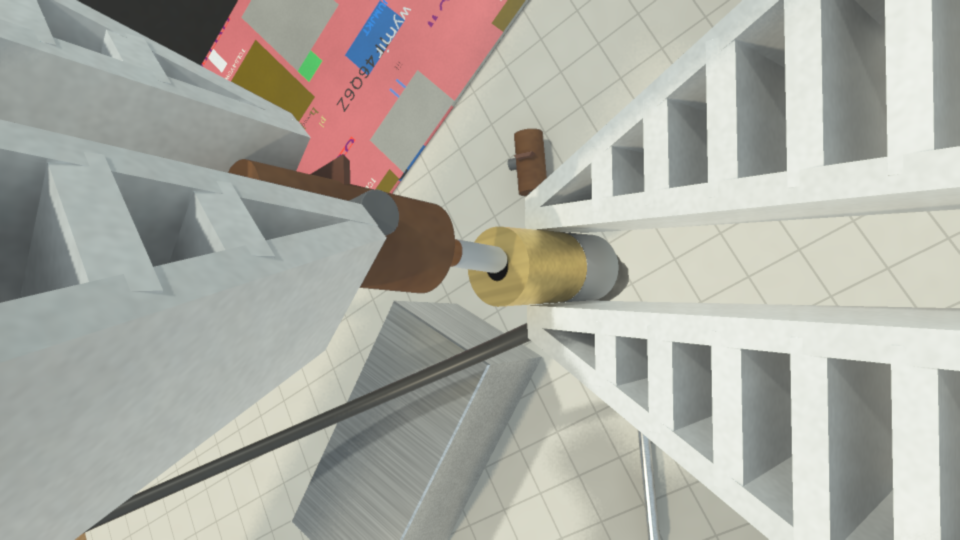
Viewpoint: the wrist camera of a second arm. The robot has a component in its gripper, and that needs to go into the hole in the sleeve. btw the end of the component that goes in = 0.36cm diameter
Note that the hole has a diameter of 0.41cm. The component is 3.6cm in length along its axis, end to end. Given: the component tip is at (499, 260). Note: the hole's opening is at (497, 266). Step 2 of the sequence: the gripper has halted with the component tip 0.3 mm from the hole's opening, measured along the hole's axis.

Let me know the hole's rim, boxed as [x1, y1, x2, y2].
[486, 251, 508, 281]
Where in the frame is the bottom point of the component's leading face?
(499, 270)
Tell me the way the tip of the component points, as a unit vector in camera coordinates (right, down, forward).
[0.71, 0.10, 0.70]
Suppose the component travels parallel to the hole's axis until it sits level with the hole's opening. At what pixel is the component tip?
(501, 260)
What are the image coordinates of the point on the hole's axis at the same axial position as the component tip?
(495, 266)
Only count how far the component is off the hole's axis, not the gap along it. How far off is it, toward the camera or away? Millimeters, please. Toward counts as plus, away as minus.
+0.7 mm
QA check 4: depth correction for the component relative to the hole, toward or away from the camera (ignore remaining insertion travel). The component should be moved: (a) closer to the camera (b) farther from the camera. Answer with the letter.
b
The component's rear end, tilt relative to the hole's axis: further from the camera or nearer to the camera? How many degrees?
4° further
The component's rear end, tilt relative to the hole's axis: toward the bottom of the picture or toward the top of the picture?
up
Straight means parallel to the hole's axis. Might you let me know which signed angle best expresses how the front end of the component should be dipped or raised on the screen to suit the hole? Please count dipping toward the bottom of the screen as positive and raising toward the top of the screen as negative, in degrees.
-6°
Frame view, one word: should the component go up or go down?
down
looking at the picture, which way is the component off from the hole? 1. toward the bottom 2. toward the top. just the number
2
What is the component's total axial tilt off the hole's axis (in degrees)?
7
